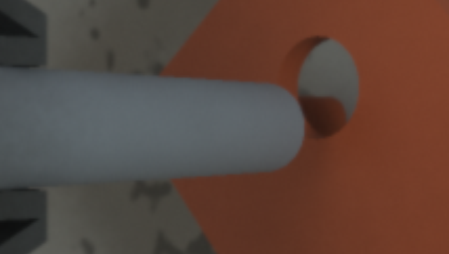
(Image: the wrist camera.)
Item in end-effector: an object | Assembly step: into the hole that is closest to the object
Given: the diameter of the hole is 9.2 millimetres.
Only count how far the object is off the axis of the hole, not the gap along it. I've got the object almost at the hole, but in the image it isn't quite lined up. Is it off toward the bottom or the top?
bottom

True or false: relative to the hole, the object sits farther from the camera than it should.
True

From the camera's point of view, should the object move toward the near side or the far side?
Toward the near side.

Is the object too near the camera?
No

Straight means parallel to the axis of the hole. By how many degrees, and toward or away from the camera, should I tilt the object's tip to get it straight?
12 degrees, toward the camera.

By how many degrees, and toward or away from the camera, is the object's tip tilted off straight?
12 degrees, away from the camera.

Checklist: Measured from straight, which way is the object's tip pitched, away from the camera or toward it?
The tip is pitched 12° away from the camera.
